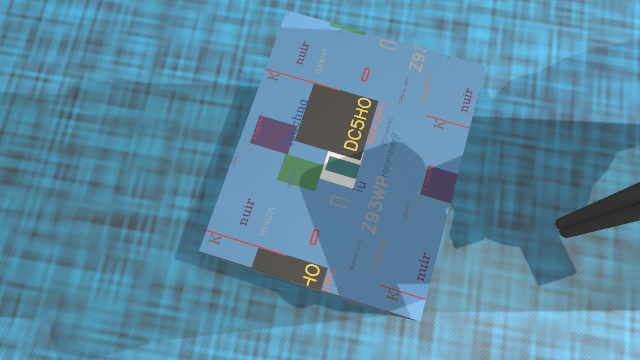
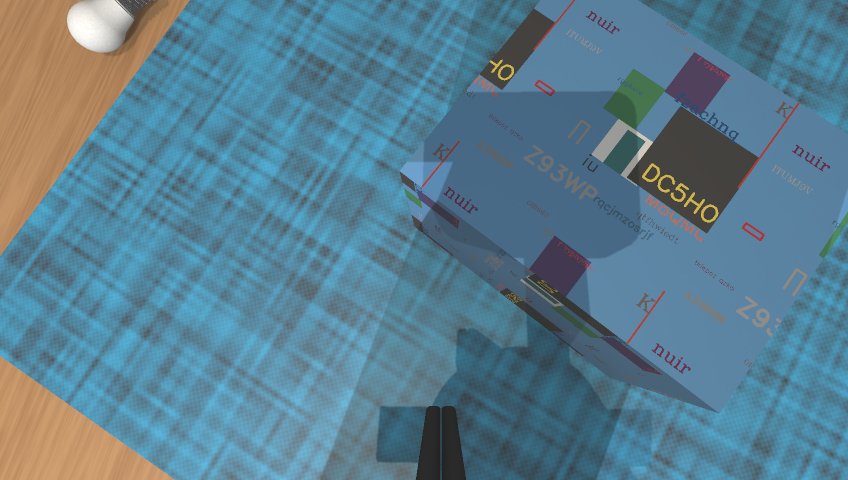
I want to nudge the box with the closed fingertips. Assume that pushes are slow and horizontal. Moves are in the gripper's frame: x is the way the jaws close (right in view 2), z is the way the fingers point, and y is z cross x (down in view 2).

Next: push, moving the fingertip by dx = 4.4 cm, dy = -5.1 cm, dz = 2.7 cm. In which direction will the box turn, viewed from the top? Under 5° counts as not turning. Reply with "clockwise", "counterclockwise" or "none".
none

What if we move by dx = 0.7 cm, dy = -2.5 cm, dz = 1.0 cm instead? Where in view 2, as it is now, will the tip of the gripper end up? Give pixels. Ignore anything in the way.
(465, 324)

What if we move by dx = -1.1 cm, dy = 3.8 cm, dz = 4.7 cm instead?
(413, 418)

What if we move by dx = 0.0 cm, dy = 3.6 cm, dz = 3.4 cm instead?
(440, 440)

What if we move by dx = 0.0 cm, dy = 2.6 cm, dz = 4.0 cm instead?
(440, 407)
